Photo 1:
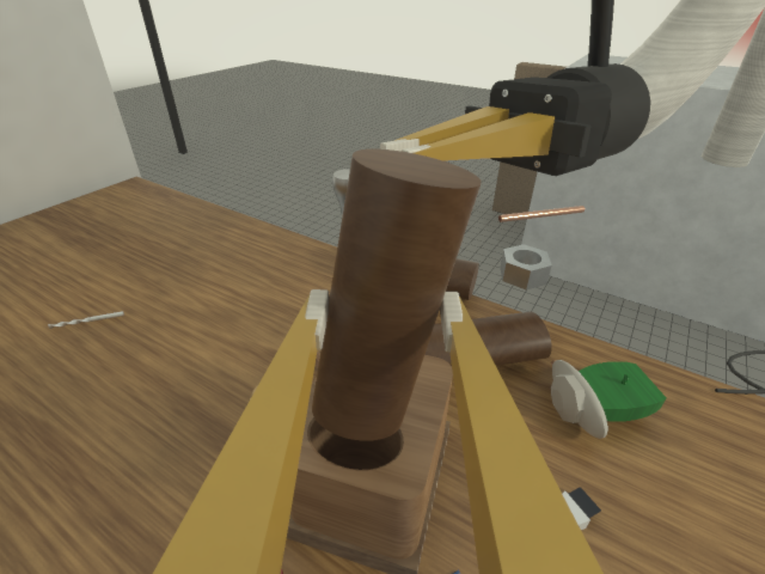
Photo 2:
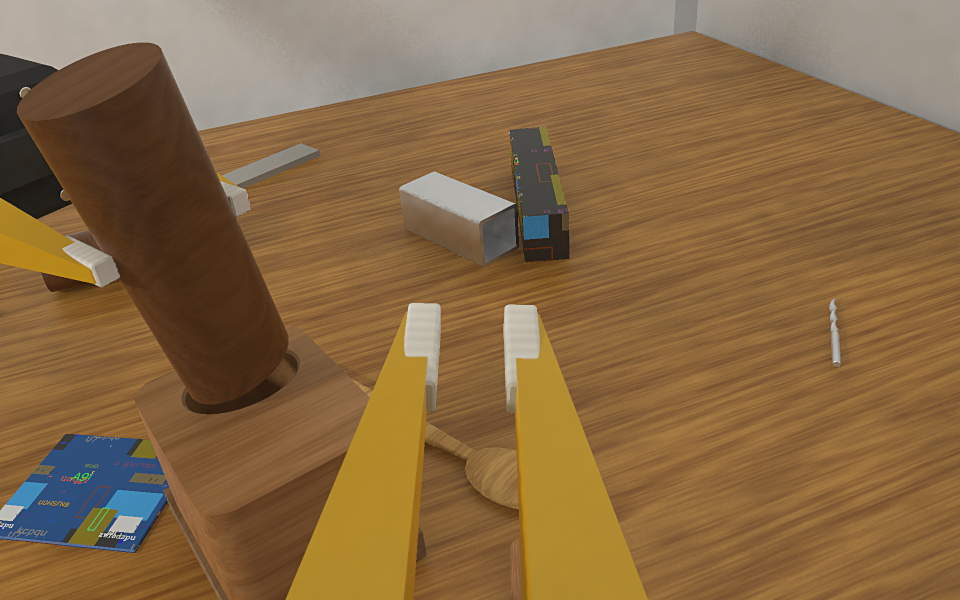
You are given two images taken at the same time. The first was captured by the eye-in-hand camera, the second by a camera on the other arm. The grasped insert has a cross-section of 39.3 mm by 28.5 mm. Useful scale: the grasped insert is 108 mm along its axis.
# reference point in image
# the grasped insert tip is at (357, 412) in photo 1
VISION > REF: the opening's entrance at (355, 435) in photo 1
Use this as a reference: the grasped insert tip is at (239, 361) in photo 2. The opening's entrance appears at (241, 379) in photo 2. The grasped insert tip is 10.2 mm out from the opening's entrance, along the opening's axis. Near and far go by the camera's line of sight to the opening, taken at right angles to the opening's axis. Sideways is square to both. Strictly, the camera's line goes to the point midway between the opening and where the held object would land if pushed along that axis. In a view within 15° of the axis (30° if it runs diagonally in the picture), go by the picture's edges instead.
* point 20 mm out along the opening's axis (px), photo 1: (353, 405)
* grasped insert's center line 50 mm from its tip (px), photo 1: (380, 320)
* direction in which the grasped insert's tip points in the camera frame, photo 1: [-0.19, 0.83, 0.53]
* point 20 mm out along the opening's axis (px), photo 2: (227, 333)
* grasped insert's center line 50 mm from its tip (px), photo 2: (182, 252)
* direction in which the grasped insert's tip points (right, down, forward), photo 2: [0.15, 0.71, 0.69]
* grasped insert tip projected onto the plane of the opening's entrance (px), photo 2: (246, 384)
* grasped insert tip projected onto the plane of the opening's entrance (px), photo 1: (358, 427)

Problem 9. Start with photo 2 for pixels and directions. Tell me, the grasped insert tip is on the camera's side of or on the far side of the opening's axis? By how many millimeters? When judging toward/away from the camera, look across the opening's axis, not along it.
camera's side, 4.2 mm

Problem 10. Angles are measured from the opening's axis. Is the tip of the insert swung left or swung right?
It's swung right.

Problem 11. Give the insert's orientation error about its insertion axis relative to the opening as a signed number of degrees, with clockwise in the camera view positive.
-17°

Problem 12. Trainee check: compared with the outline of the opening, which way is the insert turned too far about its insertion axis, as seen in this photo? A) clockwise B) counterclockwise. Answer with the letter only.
B

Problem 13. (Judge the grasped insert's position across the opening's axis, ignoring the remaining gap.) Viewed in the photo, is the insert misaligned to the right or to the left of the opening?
Right

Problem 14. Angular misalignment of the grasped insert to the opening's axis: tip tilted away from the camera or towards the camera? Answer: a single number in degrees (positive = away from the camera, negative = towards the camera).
8

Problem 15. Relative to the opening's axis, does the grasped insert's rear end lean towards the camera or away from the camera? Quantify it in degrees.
towards, 8°

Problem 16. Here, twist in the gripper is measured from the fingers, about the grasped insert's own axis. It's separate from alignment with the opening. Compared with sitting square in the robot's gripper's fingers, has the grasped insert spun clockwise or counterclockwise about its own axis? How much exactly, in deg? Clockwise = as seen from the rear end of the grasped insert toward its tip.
0°

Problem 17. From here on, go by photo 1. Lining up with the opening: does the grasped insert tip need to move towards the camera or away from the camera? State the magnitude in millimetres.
towards, 4.0 mm

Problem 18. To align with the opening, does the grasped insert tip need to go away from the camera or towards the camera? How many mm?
towards, 4.0 mm
